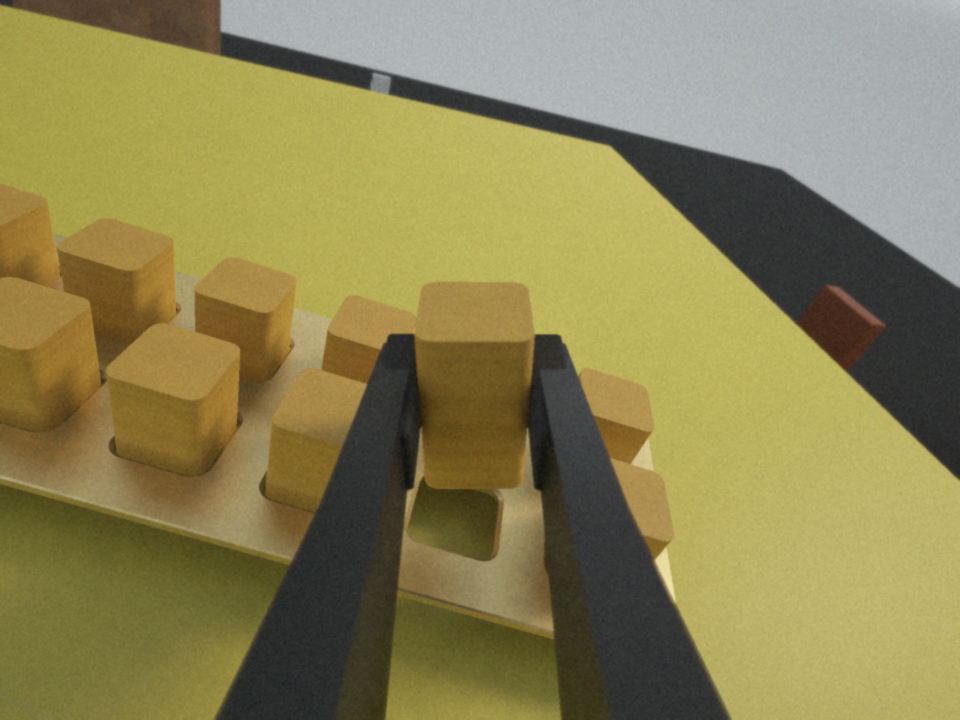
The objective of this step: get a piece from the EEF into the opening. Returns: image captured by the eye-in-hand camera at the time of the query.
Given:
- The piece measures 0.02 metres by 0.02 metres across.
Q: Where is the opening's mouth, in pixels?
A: (456, 512)
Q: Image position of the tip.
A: (474, 452)
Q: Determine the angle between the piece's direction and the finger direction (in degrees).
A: 90°
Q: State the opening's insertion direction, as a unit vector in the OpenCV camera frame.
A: [-0.28, 0.76, 0.59]
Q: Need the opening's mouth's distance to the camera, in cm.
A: 14.4 cm
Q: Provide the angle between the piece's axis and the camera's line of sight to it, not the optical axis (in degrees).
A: 45°
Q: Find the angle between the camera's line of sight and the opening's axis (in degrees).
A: 40°
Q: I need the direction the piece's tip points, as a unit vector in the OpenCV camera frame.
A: [0.00, 0.81, 0.59]
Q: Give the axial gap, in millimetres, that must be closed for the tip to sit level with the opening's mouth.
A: 23.4 mm
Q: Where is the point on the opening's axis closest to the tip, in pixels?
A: (484, 446)
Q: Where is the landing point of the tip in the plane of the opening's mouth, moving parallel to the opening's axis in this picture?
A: (447, 518)
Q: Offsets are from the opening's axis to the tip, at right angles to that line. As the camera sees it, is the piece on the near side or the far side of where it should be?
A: the near side
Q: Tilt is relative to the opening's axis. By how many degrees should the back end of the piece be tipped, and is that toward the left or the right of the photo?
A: 16°, toward the right.
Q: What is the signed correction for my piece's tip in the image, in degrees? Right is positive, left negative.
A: -16°
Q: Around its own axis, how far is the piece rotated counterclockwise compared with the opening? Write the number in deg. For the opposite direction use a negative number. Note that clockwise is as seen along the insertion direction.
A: +7
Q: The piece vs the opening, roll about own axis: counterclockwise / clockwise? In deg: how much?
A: Counterclockwise, 7°
